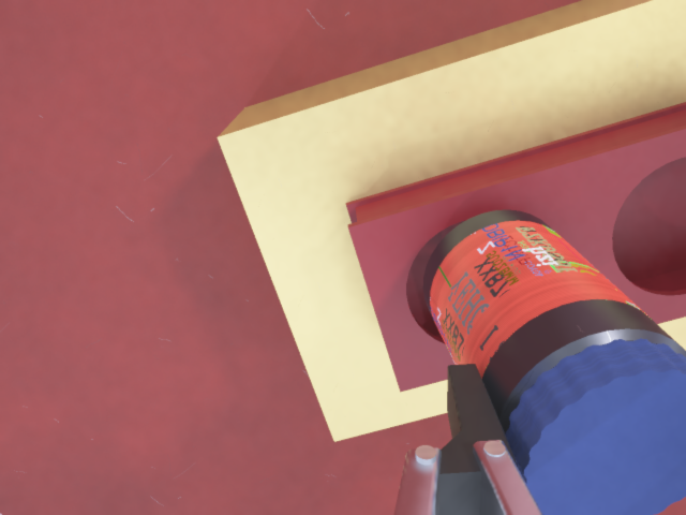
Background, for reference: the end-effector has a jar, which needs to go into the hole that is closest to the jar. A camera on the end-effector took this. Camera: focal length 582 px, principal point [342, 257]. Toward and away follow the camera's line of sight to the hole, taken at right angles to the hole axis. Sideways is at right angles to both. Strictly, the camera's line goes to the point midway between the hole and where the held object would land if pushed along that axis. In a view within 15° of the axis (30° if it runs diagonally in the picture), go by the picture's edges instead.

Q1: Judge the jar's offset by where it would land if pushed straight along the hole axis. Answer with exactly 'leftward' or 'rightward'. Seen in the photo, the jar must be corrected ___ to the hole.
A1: leftward
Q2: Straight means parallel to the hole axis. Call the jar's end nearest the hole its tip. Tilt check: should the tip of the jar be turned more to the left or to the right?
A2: right
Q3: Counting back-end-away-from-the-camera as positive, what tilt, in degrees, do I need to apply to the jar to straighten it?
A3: -7 degrees
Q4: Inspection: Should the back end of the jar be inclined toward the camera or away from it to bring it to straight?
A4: The back end should be inclined 7° toward the camera.
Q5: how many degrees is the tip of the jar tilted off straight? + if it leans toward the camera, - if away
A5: +7°
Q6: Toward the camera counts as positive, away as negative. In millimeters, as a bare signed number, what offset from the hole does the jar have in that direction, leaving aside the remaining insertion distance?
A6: 5
